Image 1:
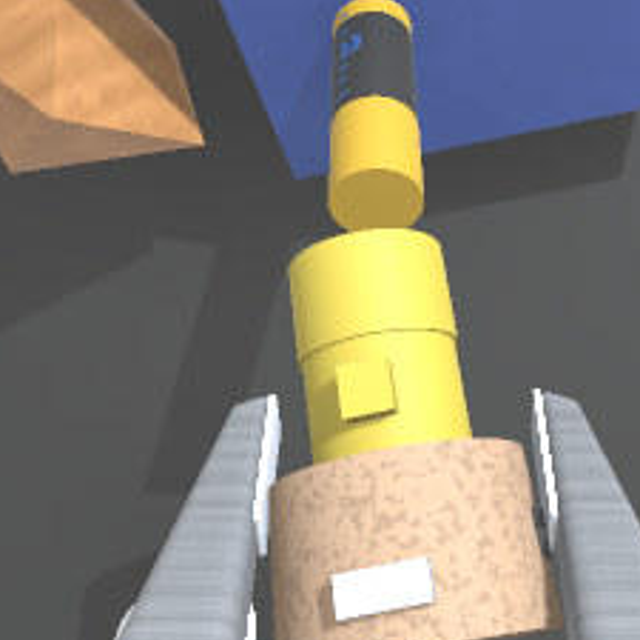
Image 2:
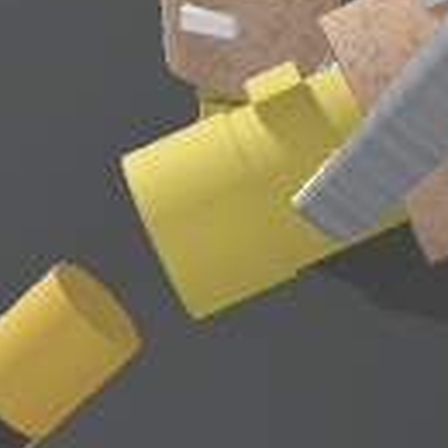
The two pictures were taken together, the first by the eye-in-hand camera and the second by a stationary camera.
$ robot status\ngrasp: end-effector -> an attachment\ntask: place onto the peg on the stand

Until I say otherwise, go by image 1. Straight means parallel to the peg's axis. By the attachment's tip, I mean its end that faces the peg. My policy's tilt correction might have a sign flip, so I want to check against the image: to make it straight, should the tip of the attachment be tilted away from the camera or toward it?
The tip should be tilted away from the camera.
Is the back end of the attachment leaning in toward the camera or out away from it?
away
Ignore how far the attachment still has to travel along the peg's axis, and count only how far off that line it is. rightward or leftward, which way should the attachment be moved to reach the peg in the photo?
rightward
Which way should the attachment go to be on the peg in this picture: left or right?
right
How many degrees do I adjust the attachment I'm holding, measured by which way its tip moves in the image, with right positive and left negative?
7.1°
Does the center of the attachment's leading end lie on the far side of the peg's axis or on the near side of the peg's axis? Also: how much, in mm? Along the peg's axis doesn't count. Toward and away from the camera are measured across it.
Near side, 1 mm
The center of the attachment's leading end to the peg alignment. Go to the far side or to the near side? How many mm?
Far side, 1 mm
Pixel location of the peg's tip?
(376, 203)
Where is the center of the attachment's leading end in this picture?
(364, 258)
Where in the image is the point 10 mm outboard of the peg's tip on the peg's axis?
(377, 258)
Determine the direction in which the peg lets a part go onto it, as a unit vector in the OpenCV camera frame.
[-0.04, -0.61, 0.79]
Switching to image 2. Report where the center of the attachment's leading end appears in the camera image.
(157, 239)
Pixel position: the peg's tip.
(97, 306)
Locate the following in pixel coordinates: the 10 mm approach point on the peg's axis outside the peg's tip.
(160, 248)
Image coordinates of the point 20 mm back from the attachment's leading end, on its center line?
(323, 164)
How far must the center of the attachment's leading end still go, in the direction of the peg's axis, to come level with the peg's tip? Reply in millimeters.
11 mm
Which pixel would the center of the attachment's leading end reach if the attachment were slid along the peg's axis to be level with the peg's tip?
(88, 304)
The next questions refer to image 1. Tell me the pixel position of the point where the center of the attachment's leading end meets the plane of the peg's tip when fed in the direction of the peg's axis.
(364, 197)
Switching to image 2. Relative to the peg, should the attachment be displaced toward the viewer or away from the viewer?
Away from the viewer
